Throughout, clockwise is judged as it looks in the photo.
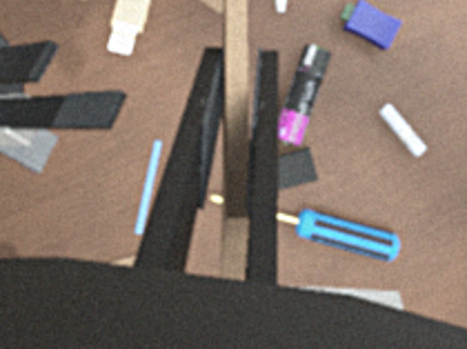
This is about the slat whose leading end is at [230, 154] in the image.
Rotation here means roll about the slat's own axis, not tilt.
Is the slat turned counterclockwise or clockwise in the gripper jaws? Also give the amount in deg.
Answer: counterclockwise, 5°
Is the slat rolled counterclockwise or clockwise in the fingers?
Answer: counterclockwise
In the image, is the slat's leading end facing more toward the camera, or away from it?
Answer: away
